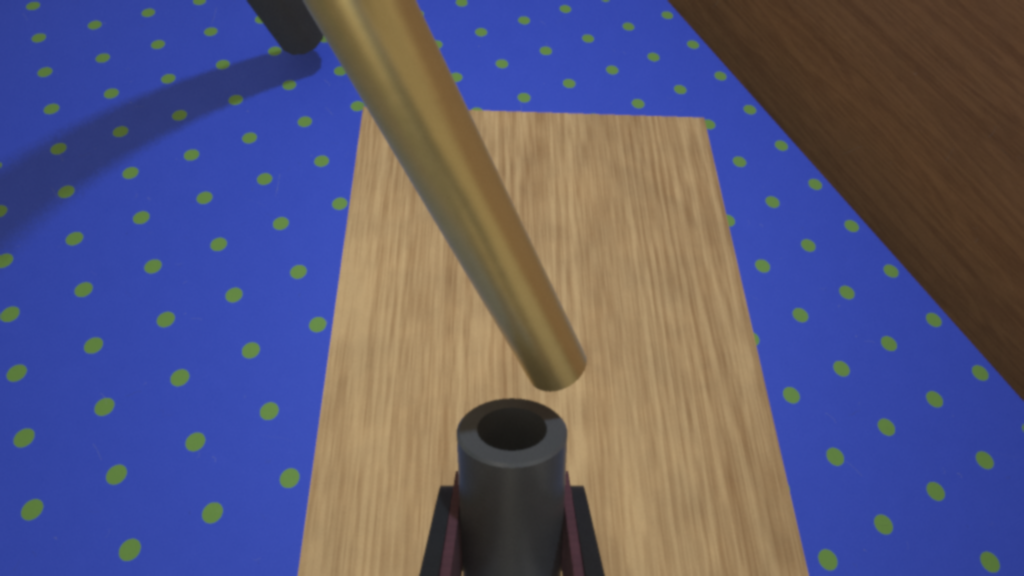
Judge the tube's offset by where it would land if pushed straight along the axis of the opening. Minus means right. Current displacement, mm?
-6.6 mm

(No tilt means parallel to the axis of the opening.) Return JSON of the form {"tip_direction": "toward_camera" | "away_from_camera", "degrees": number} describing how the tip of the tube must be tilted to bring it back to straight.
{"tip_direction": "toward_camera", "degrees": 18}

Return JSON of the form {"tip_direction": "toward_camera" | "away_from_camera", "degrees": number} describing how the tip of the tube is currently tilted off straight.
{"tip_direction": "away_from_camera", "degrees": 18}

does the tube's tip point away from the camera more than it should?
yes

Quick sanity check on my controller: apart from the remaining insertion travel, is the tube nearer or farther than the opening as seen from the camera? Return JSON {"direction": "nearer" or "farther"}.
{"direction": "farther"}

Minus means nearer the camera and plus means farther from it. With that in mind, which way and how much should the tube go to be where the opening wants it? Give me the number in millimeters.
-6.1 mm

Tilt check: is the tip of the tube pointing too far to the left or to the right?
right

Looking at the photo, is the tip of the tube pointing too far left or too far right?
It's pointing too far right.

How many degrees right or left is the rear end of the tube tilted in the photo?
22° left.
